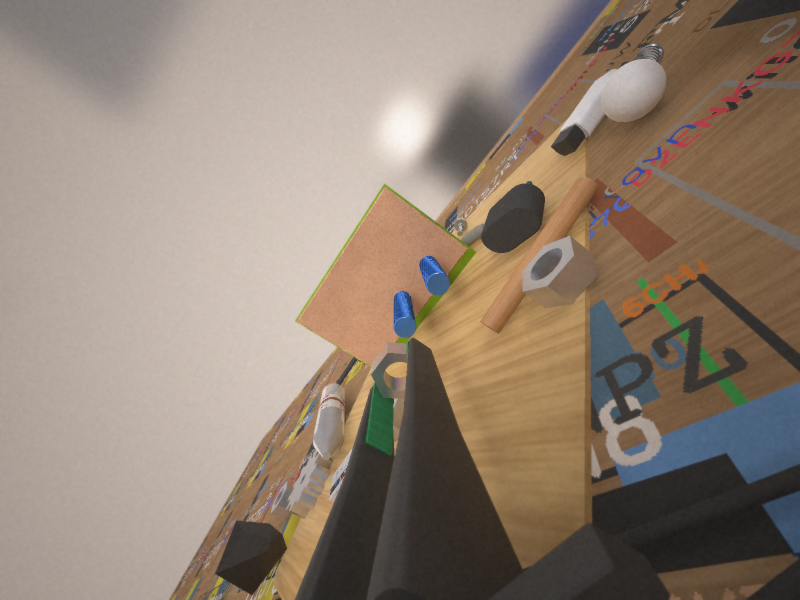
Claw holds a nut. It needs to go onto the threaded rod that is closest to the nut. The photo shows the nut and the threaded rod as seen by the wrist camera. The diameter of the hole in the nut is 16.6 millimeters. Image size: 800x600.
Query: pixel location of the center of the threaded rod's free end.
(405, 327)

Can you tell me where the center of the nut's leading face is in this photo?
(398, 364)

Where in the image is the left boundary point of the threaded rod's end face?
(394, 328)

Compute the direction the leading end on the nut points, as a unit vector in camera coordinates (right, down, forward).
[-0.04, -0.28, 0.96]

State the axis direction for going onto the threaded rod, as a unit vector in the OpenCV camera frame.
[-0.02, -0.31, 0.95]

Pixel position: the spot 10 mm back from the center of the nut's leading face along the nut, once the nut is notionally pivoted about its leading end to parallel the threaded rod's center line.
(399, 373)

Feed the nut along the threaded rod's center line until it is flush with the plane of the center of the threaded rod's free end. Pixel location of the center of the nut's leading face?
(397, 332)

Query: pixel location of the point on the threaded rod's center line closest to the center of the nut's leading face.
(407, 358)

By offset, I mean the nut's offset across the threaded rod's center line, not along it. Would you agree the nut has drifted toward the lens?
No
